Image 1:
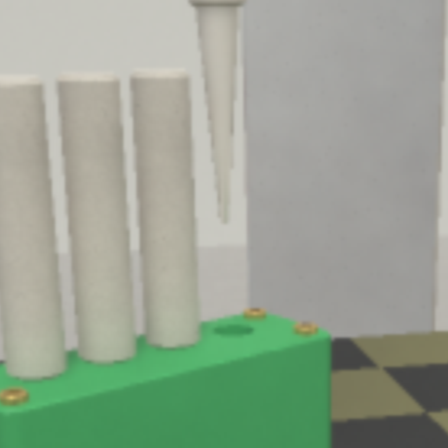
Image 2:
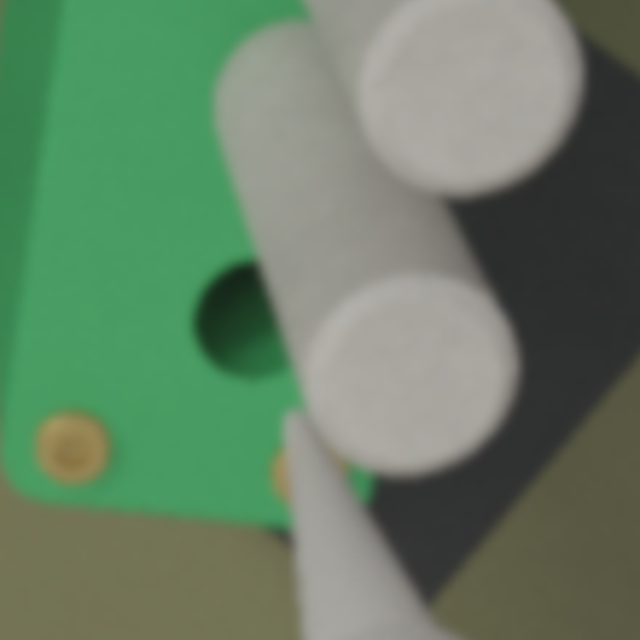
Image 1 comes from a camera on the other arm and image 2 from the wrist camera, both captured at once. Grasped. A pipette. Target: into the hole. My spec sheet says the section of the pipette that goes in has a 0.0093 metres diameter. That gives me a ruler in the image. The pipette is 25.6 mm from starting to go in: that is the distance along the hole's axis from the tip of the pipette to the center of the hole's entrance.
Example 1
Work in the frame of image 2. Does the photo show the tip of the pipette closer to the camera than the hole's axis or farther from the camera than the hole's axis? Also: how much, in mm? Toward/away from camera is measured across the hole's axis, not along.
2 mm closer
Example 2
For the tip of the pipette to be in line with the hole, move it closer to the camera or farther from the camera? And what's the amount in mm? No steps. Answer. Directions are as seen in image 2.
2 mm farther
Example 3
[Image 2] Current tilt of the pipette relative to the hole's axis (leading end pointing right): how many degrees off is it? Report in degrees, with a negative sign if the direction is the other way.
0
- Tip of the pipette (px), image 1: (224, 222)
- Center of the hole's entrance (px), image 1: (233, 330)
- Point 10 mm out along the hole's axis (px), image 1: (232, 288)
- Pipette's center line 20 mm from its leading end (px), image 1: (221, 131)
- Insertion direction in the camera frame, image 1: [-0.01, 0.92, 0.38]
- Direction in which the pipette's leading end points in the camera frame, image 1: [0.00, 0.92, 0.38]
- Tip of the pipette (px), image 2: (297, 422)
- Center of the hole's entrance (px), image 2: (256, 319)
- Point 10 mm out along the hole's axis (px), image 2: (270, 365)
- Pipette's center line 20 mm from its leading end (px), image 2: (334, 535)
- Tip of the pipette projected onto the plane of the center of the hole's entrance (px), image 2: (258, 299)
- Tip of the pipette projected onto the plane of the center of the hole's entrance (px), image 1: (228, 331)
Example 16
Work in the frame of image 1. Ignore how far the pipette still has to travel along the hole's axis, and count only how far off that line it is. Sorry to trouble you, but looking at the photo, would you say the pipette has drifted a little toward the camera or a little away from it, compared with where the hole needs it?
toward
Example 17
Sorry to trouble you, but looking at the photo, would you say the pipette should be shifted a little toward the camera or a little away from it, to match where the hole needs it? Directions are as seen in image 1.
away
